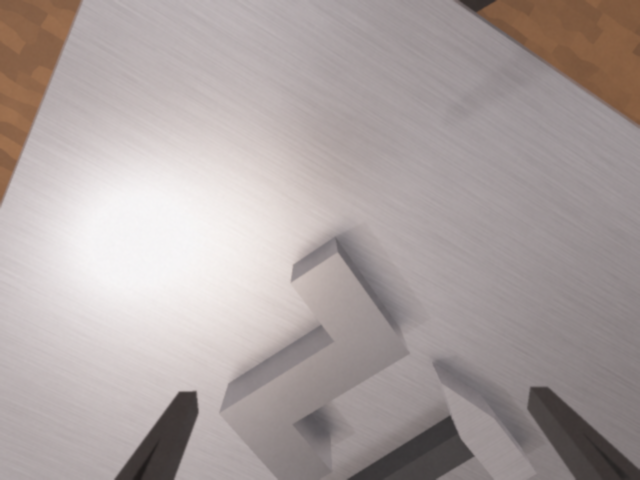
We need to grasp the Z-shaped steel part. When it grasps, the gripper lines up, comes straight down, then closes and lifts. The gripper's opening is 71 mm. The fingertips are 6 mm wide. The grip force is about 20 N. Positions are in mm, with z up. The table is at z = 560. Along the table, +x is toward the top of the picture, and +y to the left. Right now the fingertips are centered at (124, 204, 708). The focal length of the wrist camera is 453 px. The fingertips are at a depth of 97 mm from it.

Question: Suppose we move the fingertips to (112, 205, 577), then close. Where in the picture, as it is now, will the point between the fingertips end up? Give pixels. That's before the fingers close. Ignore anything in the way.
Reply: (334, 258)

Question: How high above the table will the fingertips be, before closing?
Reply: 17 mm

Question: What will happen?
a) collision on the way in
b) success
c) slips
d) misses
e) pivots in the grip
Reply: c

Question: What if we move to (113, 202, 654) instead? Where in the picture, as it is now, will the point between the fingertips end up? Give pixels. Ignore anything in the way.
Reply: (352, 327)
